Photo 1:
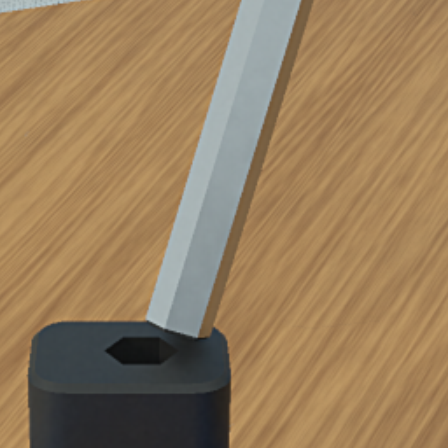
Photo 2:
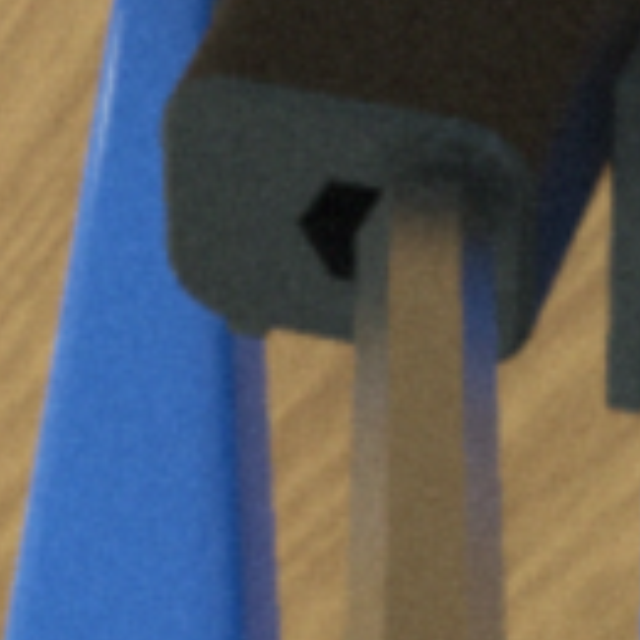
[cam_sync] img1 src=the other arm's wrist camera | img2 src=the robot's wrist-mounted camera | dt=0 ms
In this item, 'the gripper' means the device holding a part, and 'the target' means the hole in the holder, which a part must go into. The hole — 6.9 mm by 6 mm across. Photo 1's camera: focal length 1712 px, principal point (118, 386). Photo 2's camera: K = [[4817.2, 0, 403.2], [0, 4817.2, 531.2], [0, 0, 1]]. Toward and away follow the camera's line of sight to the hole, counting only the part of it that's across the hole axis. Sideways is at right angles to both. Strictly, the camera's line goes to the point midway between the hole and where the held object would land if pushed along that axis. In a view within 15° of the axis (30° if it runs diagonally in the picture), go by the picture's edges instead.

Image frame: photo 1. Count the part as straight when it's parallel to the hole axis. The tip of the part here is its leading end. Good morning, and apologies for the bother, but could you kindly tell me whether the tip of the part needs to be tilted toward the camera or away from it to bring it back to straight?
Away
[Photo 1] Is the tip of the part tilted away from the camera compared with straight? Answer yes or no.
no
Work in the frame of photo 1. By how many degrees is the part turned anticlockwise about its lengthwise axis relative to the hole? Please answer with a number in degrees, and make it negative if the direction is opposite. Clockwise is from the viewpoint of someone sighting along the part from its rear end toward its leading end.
+2.4
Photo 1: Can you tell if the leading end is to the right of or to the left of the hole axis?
Right
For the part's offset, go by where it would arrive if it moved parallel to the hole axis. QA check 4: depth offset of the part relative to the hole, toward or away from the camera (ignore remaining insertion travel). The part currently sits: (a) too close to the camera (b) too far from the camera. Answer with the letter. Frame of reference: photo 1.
b
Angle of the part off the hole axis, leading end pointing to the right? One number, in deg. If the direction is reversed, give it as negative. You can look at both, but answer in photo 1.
-16.1
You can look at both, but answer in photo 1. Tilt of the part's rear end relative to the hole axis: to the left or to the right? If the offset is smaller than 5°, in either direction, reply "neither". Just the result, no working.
Right
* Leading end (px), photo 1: (176, 331)
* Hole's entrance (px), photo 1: (141, 350)
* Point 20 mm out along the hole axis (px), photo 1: (142, 142)
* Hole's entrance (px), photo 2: (365, 235)
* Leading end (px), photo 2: (425, 231)
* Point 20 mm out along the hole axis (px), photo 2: (228, 508)
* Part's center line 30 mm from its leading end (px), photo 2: (425, 526)
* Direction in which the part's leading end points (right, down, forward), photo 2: [0.00, -0.46, 0.89]
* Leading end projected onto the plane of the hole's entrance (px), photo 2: (432, 217)
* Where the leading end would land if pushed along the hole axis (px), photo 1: (176, 342)
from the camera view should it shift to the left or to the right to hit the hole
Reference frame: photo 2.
to the left
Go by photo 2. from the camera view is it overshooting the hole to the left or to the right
to the right
